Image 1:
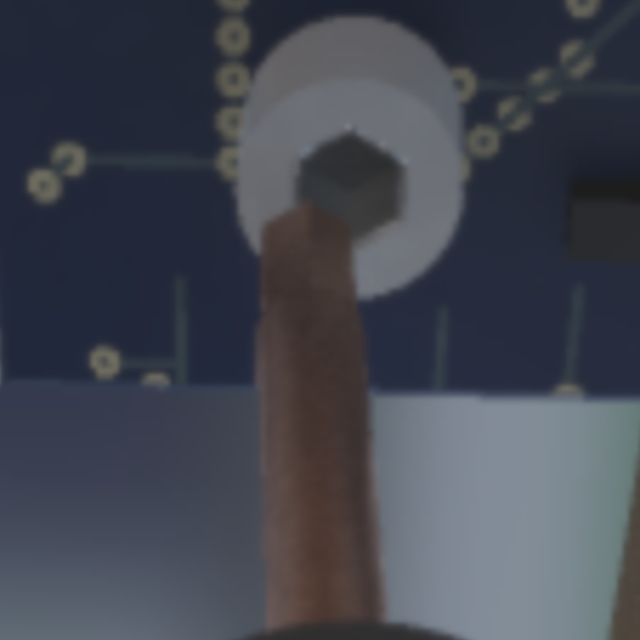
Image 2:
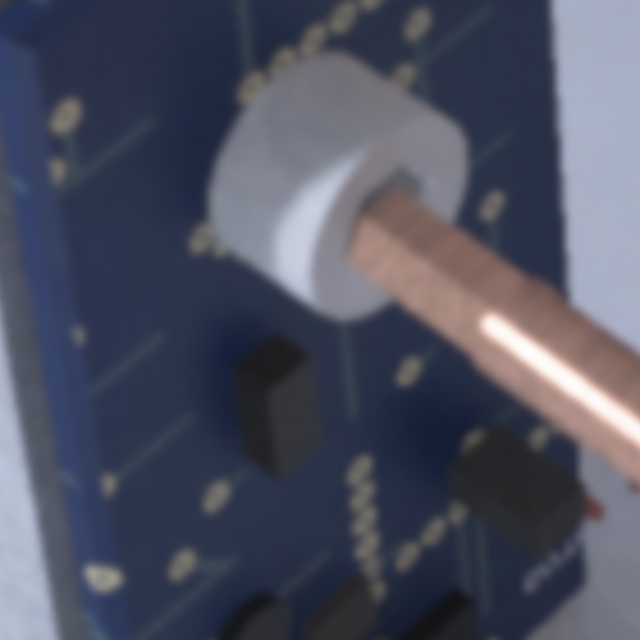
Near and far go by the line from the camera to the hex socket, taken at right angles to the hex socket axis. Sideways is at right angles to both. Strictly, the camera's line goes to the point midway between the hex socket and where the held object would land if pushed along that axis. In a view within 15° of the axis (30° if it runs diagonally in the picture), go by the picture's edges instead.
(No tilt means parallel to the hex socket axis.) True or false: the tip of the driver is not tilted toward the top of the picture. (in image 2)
False
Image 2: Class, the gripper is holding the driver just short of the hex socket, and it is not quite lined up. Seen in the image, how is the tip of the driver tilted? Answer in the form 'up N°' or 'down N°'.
up 1.9°
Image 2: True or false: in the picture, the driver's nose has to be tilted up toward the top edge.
False
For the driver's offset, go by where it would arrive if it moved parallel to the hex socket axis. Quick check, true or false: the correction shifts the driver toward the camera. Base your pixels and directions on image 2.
False
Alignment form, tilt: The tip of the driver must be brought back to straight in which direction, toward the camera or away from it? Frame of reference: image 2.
The tip must be brought back 3.0° away from the camera.
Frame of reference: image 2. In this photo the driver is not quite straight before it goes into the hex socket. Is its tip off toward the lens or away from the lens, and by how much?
Toward the lens, 3.0°
